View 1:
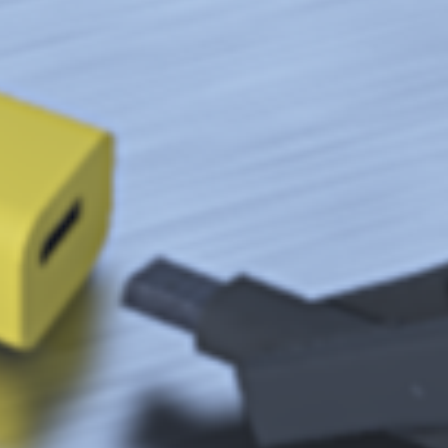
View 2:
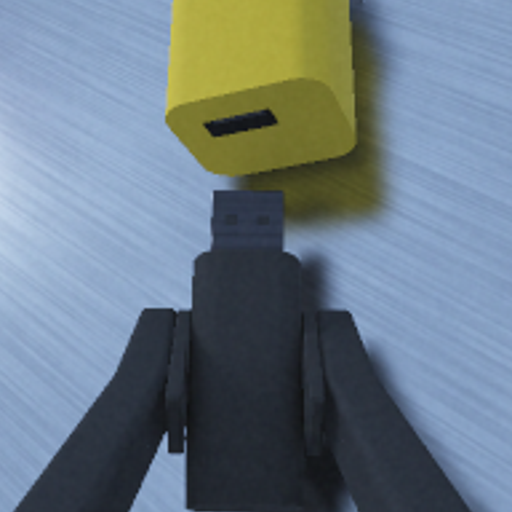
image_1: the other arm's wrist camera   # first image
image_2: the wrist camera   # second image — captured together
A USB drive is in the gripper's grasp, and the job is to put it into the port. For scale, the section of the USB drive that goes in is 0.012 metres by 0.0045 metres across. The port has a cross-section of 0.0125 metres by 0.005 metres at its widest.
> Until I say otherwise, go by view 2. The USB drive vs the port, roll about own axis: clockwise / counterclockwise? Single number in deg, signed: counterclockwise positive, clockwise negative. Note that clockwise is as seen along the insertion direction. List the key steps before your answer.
Across its leading end, its midline runs from x=212, y=195 to x=283, y=196
Matched to the port, that would run from x=215, y=202 to x=281, y=190
So it's rolled about 22° clockwise
So: -22

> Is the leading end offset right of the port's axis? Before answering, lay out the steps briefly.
Leading end at x=247, y=196, port at x=240, y=123
Gap along the axis ≈ 12.3 mm
Pushed straight in, it lands at x=248, y=134
Its miss has a component of 8.0 px right
Scale that way ≈ 5.73 px/mm
Offset = 8.0 / 5.73 = 1.4 mm
So: yes

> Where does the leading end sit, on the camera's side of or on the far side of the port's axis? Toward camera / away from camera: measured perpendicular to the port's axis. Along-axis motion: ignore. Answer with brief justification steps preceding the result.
View 2: leading end at x=247, y=196, port at x=240, y=123
View 1: leading end at x=138, y=279, port at x=60, y=230
Let g be the gap along the axis, d the offset away from view 2's camera, and s the offset to the right in view 2
s ≈ 1.4 mm
In view 2 it looks 12.1 mm out along the axis: 0.83 g + 0.55 d = 12.1
In view 1 it looks 2.5 mm across the axis (down is positive): 0.92 d - 0.4 s = 2.5
Solving: g = 12.4 mm, d = 3.3 mm
So: far side

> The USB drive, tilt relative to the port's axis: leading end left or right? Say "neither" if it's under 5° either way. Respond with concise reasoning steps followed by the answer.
Leading end at x=247, y=196
50 mm back along its center line: x=244, y=503
If it were straight, that would be at x=244, y=503
The difference has a component of 0.0 px left
At about 6.95 px/mm, that's 0.0 / 6.95 = 0.0 mm
Its back end leans asin(0.0 / 50) = 0° that way
So: neither
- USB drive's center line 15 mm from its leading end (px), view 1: x=237, y=319
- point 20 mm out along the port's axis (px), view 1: x=189, y=281
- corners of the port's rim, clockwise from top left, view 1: x=81, y=192, x=80, y=218, x=40, y=269, x=40, y=243
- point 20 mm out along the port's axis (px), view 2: x=239, y=227
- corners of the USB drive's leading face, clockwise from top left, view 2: x=212, y=189, x=283, y=190, x=282, y=202, x=213, y=202
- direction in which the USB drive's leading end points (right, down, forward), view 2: [0.00, -0.90, 0.43]
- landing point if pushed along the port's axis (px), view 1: x=60, y=249
